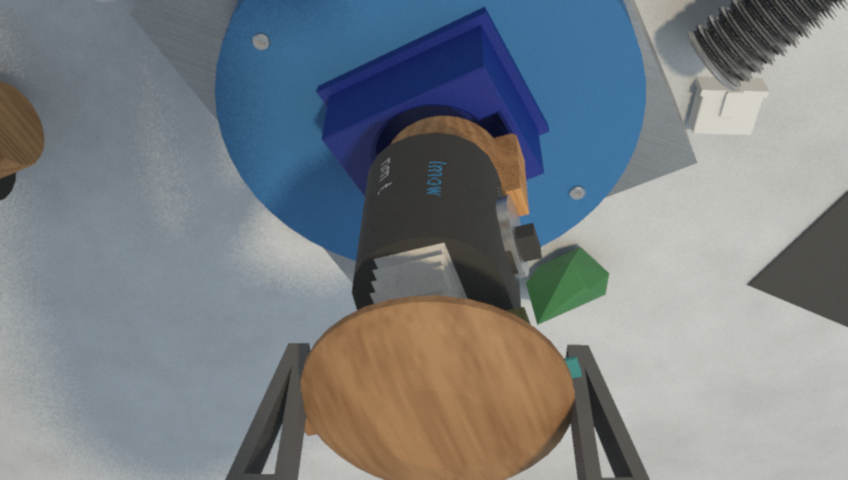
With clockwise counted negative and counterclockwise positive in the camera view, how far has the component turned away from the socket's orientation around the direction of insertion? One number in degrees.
-10°

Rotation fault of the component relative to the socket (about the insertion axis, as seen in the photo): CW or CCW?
CW

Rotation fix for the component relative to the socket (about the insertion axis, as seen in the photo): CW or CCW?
CCW

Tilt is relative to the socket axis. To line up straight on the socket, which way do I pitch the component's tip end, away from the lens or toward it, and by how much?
Toward the lens, 2°

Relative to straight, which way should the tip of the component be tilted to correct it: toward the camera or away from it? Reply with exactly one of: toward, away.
toward

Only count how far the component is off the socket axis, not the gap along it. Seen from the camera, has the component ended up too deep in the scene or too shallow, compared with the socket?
Too shallow

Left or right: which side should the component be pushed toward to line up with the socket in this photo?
left

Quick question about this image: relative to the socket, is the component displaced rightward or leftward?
It's displaced rightward.
